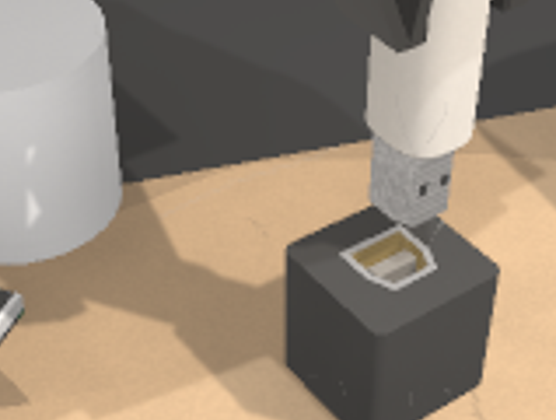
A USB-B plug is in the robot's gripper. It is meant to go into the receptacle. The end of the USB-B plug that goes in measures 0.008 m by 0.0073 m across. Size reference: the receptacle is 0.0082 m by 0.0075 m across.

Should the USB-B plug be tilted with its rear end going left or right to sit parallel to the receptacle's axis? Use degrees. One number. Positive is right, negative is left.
0

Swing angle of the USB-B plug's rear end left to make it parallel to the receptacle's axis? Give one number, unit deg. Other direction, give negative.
0

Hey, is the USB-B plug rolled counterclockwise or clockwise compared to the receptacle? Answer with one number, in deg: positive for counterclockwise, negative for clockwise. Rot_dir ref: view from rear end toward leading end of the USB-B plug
0

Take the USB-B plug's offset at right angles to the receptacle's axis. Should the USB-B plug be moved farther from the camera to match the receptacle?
No

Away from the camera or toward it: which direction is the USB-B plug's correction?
Toward the camera.
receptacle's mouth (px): (392, 258)
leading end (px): (411, 205)
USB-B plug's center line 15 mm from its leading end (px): (420, 107)
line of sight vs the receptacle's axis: 48°
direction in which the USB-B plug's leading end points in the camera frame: [-0.08, 0.74, 0.66]
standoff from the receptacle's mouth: 6 mm
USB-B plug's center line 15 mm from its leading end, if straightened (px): (420, 107)
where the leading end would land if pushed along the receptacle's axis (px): (407, 242)
